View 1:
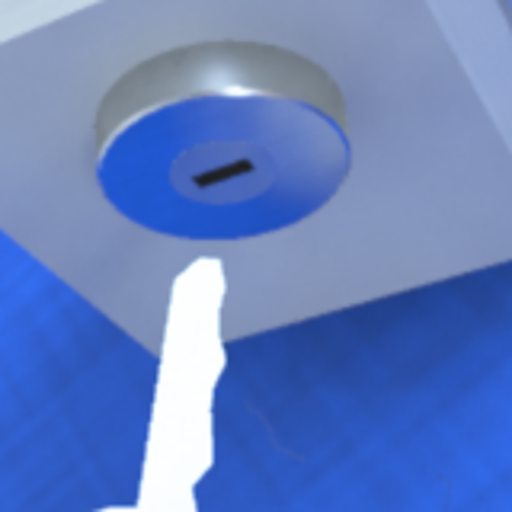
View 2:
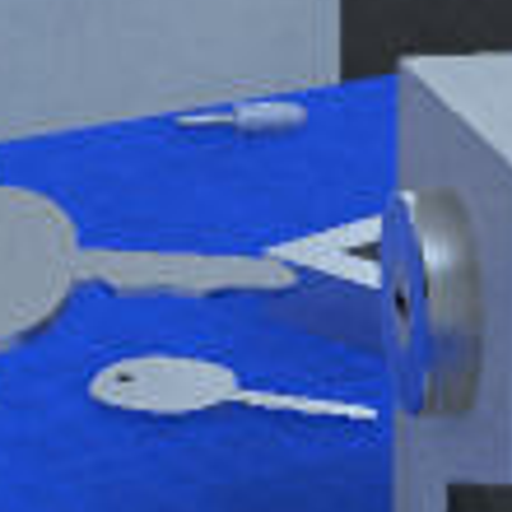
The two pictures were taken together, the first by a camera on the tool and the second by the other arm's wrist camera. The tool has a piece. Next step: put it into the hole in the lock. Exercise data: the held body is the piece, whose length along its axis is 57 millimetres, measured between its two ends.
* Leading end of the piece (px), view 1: [209, 264]
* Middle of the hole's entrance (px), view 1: [223, 173]
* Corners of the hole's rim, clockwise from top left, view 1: [190, 176], [246, 157], [256, 169], [200, 188]
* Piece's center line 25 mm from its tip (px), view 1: [176, 478]
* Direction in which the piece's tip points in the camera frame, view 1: [0.15, -0.90, 0.41]
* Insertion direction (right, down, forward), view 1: [-0.03, -0.88, 0.48]
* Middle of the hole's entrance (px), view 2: [400, 302]
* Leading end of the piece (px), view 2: [295, 283]
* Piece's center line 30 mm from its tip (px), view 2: [68, 271]
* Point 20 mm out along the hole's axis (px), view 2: [248, 308]
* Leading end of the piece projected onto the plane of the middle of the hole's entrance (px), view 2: [399, 278]
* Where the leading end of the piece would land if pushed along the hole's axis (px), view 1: [203, 163]
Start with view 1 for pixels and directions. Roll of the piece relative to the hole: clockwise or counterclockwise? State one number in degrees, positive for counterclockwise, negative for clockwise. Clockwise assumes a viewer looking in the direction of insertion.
-29.7
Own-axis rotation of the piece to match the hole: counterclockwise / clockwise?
Counterclockwise
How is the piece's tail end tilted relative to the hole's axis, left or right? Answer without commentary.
Left
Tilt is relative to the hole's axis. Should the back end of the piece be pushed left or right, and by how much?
Right, 10.6°
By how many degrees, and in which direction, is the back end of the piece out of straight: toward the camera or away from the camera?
2.9°, away from the camera
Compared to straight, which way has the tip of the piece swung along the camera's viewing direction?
Toward the camera
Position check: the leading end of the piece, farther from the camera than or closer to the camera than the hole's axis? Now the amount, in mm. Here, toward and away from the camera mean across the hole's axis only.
Closer, 2.2 mm
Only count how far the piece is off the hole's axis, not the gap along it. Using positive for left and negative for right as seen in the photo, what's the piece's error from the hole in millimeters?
+2.2 mm
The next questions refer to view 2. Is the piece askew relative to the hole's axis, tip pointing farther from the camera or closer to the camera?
Closer
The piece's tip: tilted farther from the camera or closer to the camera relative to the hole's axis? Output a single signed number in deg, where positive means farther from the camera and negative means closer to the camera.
-9.6
